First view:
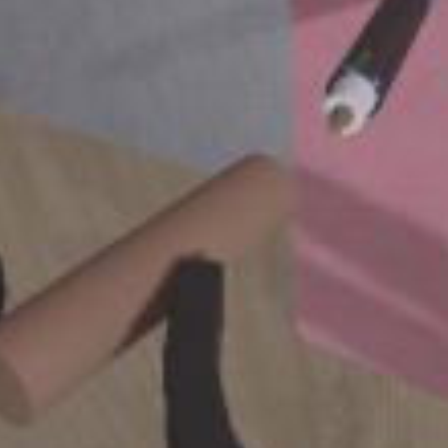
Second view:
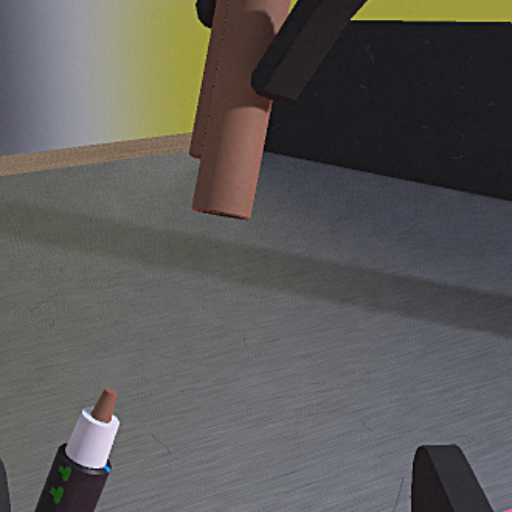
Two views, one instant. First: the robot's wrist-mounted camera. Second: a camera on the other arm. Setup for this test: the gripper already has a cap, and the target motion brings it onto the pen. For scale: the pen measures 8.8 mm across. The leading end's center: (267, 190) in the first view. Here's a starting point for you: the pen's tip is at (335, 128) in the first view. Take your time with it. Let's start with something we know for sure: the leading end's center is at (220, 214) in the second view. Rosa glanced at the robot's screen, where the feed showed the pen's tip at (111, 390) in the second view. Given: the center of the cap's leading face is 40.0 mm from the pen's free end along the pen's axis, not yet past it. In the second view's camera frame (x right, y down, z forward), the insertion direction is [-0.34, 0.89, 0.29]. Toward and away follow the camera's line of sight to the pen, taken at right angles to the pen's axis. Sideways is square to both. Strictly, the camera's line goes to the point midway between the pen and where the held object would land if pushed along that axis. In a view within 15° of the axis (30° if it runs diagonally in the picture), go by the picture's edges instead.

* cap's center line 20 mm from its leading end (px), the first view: (175, 255)
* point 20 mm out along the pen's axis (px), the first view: (305, 180)
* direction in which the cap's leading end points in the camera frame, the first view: [0.60, -0.45, 0.66]
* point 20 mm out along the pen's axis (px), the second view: (146, 301)
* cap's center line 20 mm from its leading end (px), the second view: (239, 112)
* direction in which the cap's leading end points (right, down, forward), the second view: [-0.18, 0.98, 0.04]
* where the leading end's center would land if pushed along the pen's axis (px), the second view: (148, 393)
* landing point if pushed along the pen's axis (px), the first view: (336, 81)
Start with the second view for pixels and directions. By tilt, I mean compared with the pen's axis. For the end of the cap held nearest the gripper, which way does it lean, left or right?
left
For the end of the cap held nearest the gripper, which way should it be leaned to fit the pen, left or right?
right
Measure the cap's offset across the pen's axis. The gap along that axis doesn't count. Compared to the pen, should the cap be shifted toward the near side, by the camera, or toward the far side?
Toward the near side, 5.9 mm.
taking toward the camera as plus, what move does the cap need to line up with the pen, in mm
+5.9 mm
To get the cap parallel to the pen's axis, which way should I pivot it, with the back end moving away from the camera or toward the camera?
toward
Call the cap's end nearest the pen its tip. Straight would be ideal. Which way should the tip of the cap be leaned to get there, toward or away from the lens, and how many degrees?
Away from the lens, 14.1°
